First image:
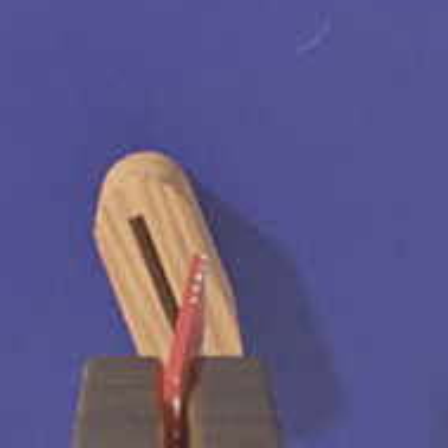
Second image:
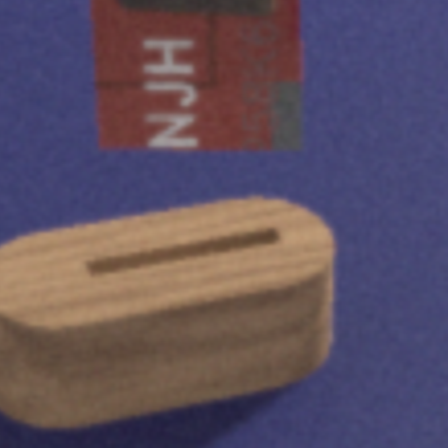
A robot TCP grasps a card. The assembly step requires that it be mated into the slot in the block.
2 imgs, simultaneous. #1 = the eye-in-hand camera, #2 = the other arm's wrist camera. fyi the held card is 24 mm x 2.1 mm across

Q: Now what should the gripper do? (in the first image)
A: Tilt the card's back end 9 degrees right and 2 degrees toward the camera, pivoting on its leading end. Turn it 21 degrees counterclockwise, as seen from its back end. Shift the card 7 mm left and 2 mm away from the camera. Then slide it straight in.
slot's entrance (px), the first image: [158, 275]
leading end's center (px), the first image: [199, 322]
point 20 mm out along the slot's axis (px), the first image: [157, 332]
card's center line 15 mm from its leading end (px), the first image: [188, 380]
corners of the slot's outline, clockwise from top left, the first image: [127, 219], [142, 213], [188, 331], [173, 337]
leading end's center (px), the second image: [201, 146]
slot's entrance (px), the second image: [184, 251]
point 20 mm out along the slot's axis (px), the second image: [184, 121]
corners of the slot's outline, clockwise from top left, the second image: [83, 261], [274, 227], [283, 241], [91, 276]
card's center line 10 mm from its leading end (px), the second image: [198, 70]
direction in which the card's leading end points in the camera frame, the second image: [-0.03, 0.86, 0.51]
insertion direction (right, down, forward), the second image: [-0.08, 0.77, 0.63]
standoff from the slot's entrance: 21 mm
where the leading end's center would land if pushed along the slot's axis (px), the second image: [201, 287]
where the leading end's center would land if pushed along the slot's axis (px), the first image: [194, 262]
